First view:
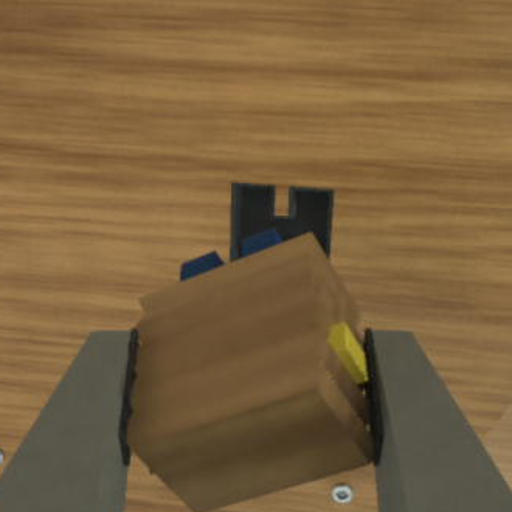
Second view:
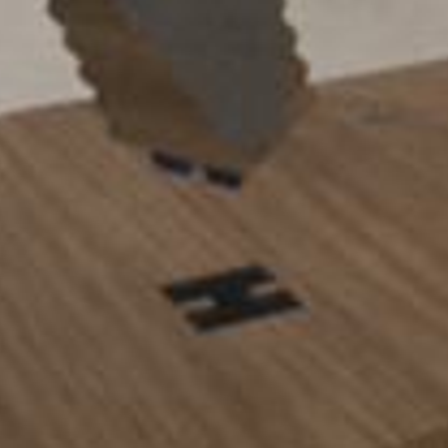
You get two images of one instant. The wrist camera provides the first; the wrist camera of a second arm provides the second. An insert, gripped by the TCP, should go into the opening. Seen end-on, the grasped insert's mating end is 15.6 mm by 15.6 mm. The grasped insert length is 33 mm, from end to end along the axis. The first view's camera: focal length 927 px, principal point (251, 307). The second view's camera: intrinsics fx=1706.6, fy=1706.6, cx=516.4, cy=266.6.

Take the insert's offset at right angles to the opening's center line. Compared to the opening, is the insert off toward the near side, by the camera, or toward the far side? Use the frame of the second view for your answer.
Toward the far side, 2.1 mm.
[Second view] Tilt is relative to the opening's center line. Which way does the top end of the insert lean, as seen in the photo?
Left
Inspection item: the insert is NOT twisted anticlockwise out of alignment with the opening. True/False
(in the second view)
False
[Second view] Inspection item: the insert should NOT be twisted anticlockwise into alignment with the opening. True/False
True
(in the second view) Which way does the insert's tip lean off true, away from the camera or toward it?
Away
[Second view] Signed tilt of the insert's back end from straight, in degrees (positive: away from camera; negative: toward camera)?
-16°
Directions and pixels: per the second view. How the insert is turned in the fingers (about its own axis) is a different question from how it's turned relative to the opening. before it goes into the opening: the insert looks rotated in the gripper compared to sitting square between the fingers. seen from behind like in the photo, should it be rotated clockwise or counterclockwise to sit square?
clockwise
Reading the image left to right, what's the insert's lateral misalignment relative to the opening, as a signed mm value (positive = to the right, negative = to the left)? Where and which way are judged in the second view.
+0.8 mm
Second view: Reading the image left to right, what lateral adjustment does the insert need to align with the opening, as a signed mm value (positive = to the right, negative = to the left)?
-0.8 mm
